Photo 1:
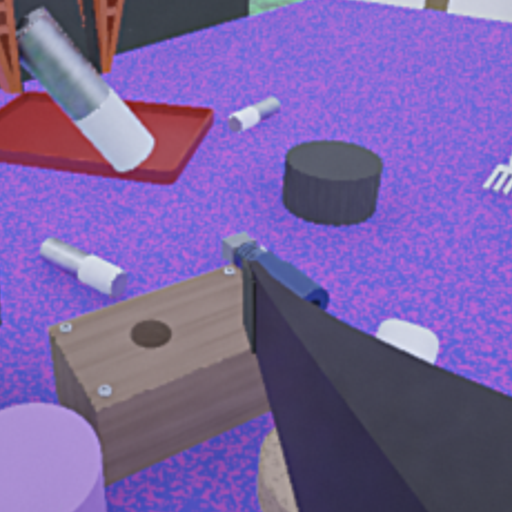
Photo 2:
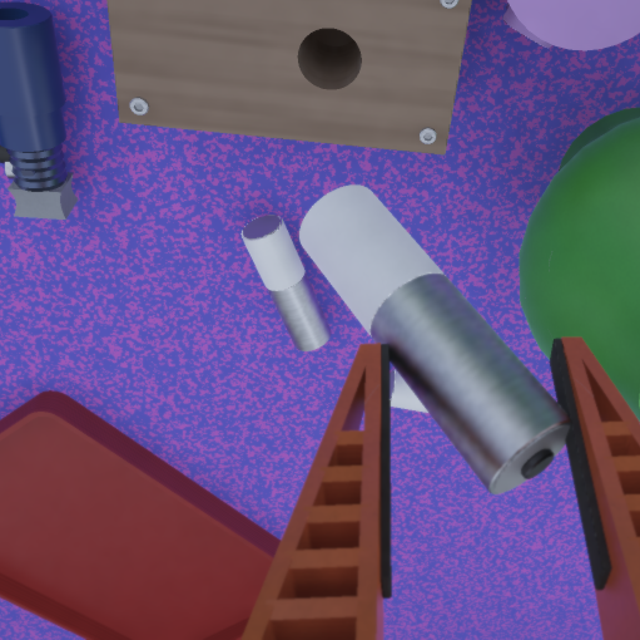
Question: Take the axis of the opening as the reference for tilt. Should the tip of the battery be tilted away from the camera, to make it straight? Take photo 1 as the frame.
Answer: No
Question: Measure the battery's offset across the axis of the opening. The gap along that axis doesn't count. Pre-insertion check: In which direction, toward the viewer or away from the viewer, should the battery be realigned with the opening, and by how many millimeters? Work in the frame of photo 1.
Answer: Away from the viewer, 3 mm
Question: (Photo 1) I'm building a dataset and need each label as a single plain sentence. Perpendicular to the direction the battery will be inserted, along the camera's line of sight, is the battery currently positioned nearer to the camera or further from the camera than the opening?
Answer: It is positioned nearer to the camera.
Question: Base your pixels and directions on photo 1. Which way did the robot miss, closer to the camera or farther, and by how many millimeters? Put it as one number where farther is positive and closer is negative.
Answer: -3 mm
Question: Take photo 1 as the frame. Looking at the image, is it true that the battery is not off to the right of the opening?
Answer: Yes
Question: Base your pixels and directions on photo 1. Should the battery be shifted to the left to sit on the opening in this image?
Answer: No
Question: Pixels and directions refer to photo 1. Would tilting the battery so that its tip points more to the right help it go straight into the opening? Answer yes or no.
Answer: no
